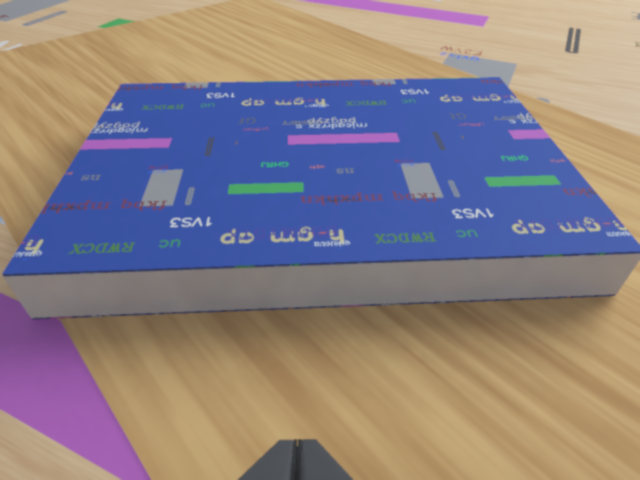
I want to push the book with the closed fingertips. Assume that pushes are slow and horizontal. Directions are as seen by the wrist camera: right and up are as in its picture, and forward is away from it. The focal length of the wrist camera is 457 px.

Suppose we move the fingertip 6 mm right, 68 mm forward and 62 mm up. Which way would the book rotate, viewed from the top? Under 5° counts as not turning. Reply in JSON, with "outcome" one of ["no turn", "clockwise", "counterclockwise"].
{"outcome": "no turn"}
